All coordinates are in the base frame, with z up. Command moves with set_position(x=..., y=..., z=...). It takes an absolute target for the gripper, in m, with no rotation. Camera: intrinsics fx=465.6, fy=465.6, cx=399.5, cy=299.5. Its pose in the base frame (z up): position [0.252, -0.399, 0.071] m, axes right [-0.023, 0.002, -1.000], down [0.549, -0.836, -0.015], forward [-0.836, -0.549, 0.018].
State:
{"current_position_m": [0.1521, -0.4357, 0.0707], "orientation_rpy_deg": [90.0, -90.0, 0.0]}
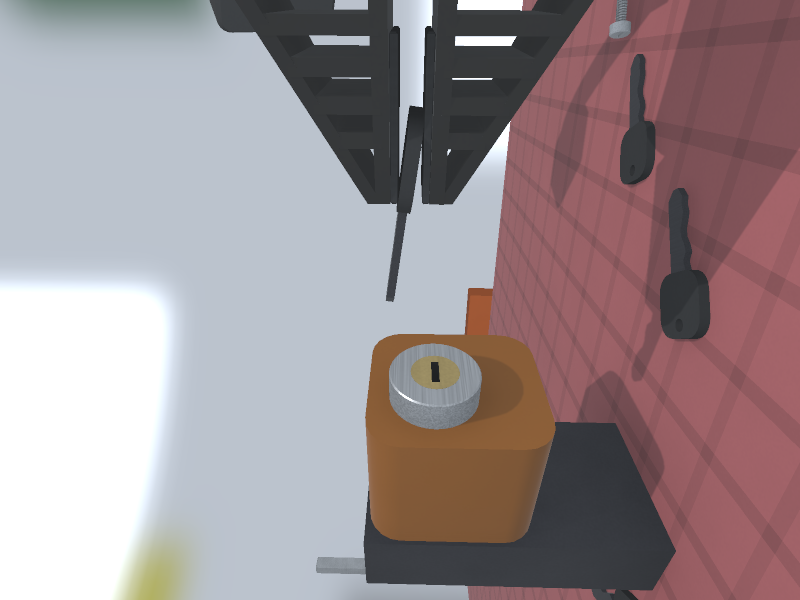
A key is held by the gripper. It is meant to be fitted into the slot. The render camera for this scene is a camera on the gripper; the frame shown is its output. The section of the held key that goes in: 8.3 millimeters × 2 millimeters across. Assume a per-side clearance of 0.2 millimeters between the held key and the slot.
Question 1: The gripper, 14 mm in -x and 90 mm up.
set_position(x=0.1381, y=-0.4357, z=0.1607)
